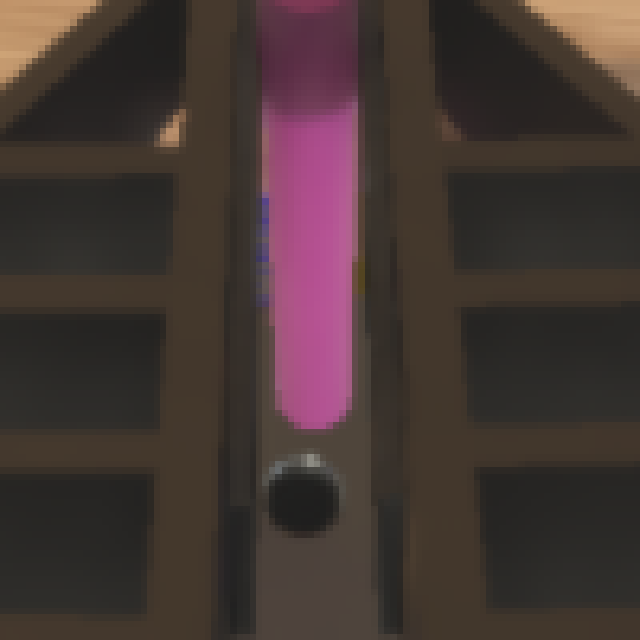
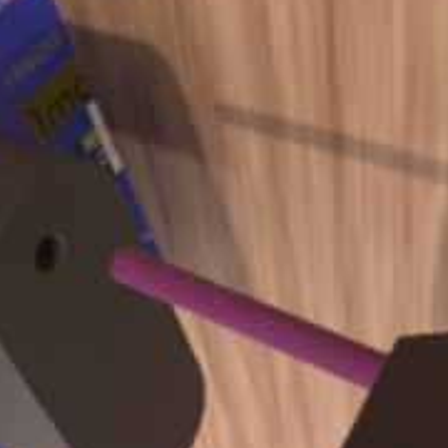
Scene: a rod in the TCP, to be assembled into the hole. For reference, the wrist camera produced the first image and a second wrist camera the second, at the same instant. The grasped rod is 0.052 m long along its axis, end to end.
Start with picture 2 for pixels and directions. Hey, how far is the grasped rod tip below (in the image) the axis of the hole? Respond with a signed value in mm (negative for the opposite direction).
-2.2

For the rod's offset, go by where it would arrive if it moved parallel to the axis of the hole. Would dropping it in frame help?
Yes
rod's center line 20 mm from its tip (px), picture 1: [311, 263]
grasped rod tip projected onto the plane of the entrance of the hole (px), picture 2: [63, 239]
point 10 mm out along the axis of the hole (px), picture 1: [313, 436]
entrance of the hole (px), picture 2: [49, 253]
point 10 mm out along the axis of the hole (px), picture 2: [110, 278]

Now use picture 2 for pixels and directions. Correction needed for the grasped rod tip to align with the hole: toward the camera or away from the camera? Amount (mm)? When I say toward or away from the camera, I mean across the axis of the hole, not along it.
1.2 mm toward

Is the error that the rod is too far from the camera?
Yes
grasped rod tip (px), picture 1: [313, 394]
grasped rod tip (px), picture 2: [123, 263]
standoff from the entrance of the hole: 10.0 mm
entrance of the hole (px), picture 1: [303, 497]

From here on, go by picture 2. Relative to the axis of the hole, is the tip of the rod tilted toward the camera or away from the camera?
away

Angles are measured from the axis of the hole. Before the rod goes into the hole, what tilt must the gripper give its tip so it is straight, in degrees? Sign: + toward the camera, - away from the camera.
+5°
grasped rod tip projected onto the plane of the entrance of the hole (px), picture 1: [303, 456]
